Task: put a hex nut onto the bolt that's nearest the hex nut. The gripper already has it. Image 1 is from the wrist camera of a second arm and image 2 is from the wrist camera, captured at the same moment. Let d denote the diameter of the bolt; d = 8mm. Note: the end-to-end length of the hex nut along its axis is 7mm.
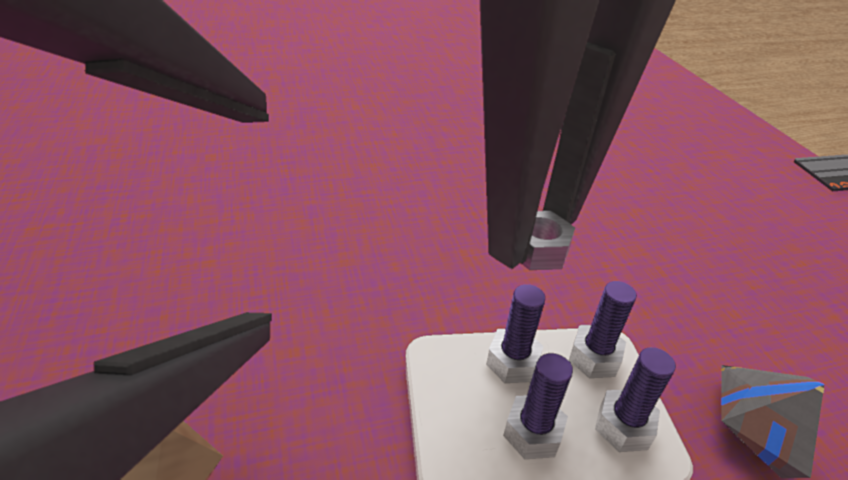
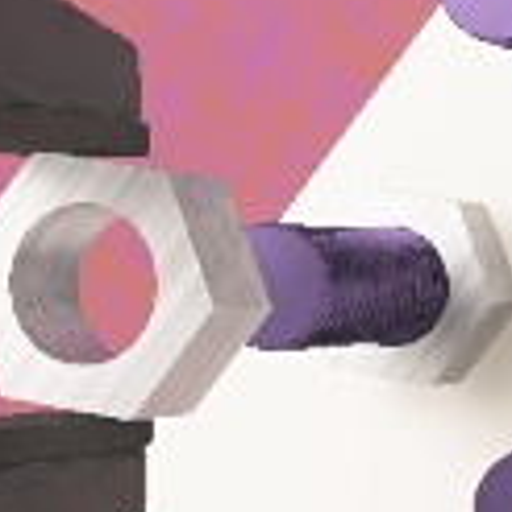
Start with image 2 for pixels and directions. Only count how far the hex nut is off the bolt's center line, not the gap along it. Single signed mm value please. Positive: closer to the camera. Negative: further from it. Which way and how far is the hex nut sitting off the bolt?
-1
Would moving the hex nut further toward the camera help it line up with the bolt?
Yes
